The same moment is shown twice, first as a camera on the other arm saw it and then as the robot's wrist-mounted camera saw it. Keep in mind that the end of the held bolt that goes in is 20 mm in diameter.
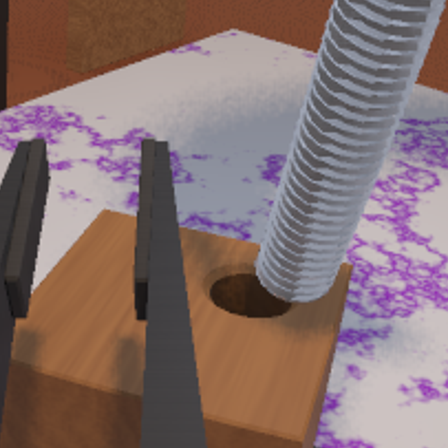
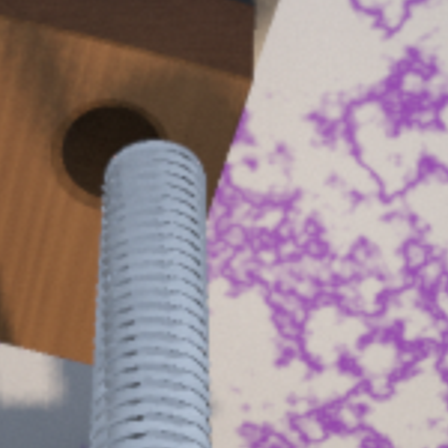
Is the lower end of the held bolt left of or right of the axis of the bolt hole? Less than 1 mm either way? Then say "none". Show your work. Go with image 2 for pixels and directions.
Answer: Tip at (155, 175), bolt hole at (110, 156)
Gap along the axis ≈ 6.9 mm
Pushed straight in, it lands at (157, 163)
Its miss has a component of 47.2 px right
Scale that way ≈ 4.96 px/mm
Offset = 47.2 / 4.96 = 9.5 mm
So: Right

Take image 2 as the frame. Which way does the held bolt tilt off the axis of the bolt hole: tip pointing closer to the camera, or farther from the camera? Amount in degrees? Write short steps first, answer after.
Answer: Tip at (155, 175)
50 mm back along its center line: (151, 373)
If it were straight, that would be at (130, 287)
The difference has a component of 88.0 px farther from the camera
At about 5.35 px/mm, that's 88.0 / 5.35 = 16.4 mm
Its back end leans asin(16.4 / 50) = 19° that way, so its tip points closer to the camera
So: Closer, 19°

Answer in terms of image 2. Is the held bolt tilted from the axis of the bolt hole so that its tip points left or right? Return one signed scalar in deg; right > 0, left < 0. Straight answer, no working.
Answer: -9
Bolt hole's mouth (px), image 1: (251, 289)
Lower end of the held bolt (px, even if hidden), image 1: (294, 272)
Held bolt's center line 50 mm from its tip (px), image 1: (346, 125)
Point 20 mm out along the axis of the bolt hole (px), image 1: (262, 218)
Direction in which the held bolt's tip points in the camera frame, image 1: [-0.13, 0.70, 0.70]
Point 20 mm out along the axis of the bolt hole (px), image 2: (98, 192)
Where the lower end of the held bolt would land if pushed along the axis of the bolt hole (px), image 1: (290, 295)
